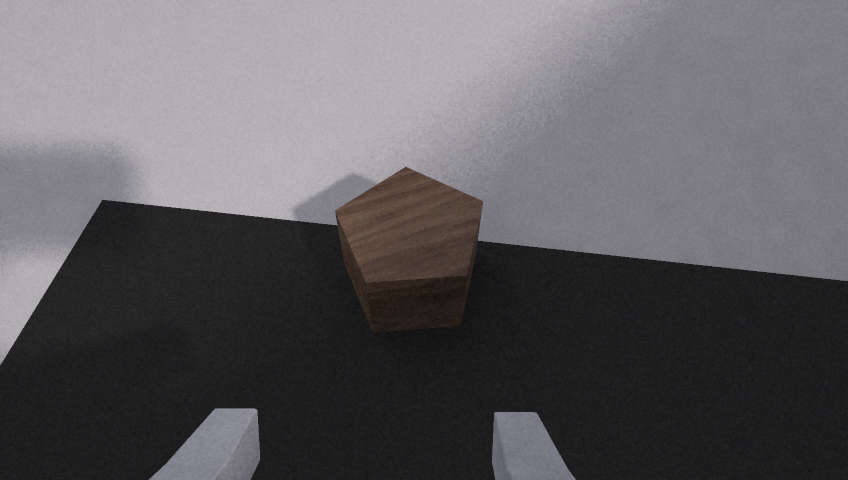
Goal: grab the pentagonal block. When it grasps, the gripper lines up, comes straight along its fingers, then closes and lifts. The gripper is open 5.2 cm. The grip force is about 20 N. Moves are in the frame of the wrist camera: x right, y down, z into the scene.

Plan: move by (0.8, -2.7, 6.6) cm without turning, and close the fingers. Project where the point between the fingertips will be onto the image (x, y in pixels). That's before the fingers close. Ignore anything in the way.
(415, 290)

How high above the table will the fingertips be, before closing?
3.1 cm

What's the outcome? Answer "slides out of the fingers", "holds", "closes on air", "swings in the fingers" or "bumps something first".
slides out of the fingers
